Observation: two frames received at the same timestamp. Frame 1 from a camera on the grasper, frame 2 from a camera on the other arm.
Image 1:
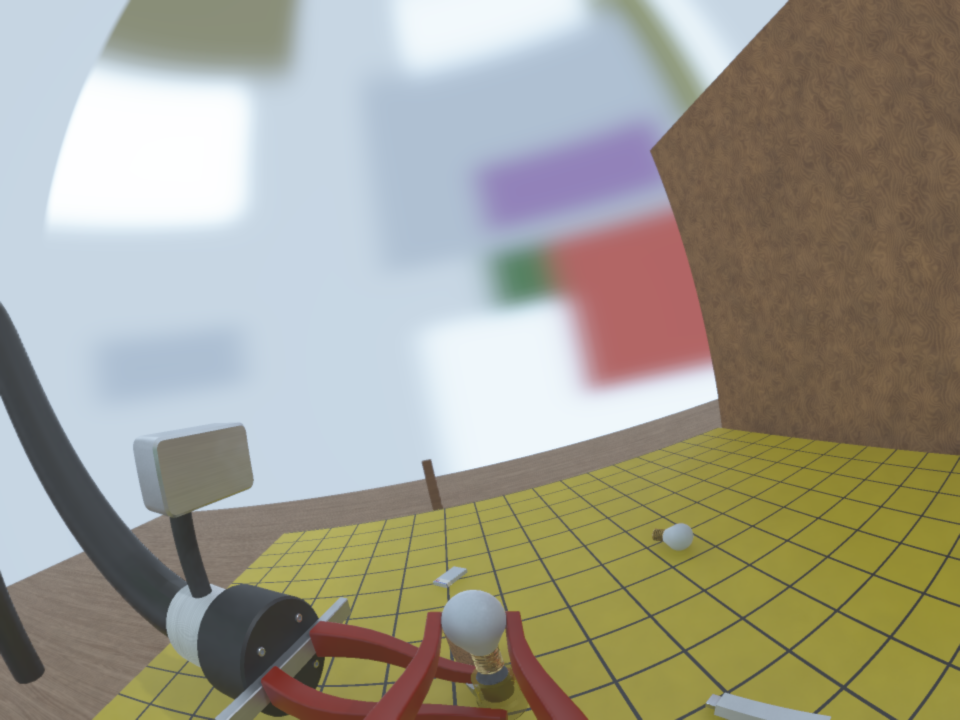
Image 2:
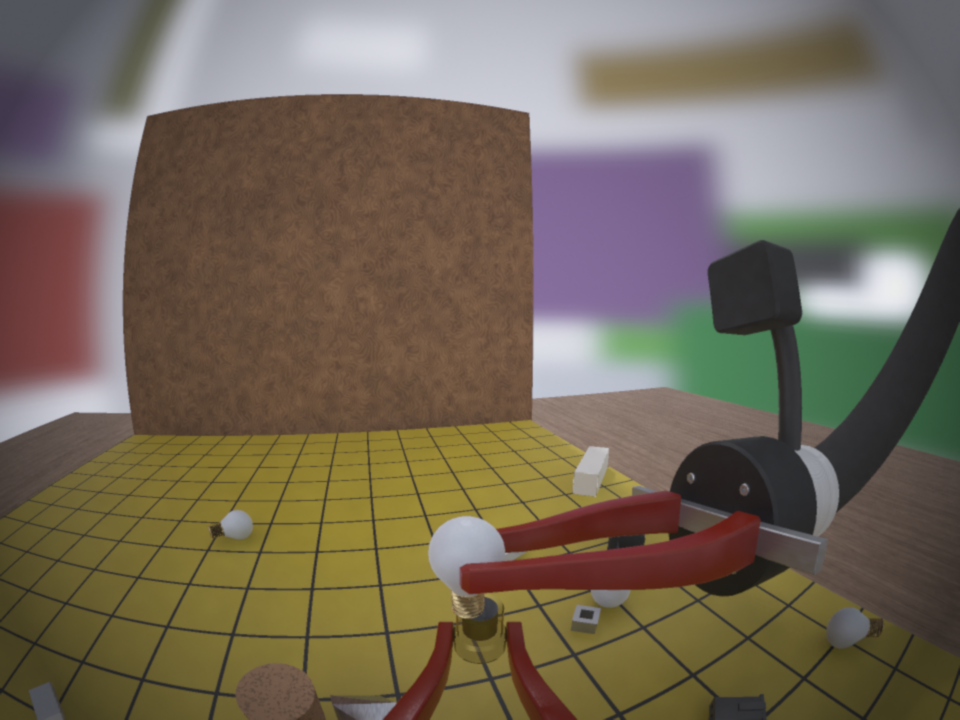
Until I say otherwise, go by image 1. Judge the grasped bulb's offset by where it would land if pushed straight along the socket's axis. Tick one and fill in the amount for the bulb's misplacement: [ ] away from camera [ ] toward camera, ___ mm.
Away from camera, 4.3 mm
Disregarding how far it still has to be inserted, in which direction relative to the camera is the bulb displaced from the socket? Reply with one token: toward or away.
away
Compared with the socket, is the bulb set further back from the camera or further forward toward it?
Further back
